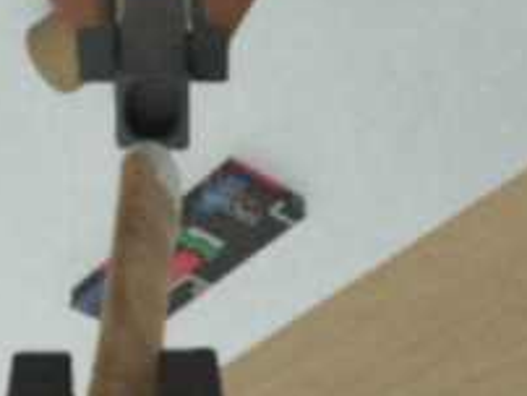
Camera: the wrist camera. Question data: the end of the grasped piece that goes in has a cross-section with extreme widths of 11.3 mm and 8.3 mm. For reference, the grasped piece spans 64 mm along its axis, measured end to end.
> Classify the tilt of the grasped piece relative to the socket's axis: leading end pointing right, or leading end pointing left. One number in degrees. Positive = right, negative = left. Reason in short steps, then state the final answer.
Leading end at (152, 170)
30 mm back along its center line: (135, 314)
If it were straight, that would be at (147, 315)
The difference has a component of 12.8 px left
At about 8.19 px/mm, that's 12.8 / 8.19 = 1.6 mm
Its back end leans asin(1.6 / 30) = 3° that way, so its leading end points right
=> 3
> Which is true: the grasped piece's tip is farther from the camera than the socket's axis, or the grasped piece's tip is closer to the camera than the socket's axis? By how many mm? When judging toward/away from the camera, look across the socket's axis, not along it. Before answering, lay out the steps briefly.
Leading end at (152, 170), socket at (152, 112)
Gap along the axis ≈ 10.9 mm
Pushed straight in, it lands at (153, 131)
Its miss has a component of 19.4 px farther from the camera
Scale that way ≈ 5.22 px/mm
Offset = 19.4 / 5.22 = 3.7 mm
=> farther, 3.7 mm
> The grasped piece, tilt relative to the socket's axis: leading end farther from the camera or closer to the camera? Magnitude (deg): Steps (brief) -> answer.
Leading end at (152, 170)
30 mm back along its center line: (135, 314)
If it were straight, that would be at (147, 315)
The difference has a component of 0.1 px farther from the camera
At about 6.21 px/mm, that's 0.1 / 6.21 = 0.0 mm
Its back end leans asin(0.0 / 30) = 0° that way
=> 0°
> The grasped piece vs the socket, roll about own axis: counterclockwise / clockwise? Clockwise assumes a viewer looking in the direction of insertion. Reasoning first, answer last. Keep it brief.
Across its leading end, its midline runs from (127, 176) to (176, 164)
Matched to the socket, that would run from (126, 170) to (177, 171)
So it's rolled about 19° counterclockwise
=> counterclockwise
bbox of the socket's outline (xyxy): [125, 81, 179, 142]
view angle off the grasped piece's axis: 36°
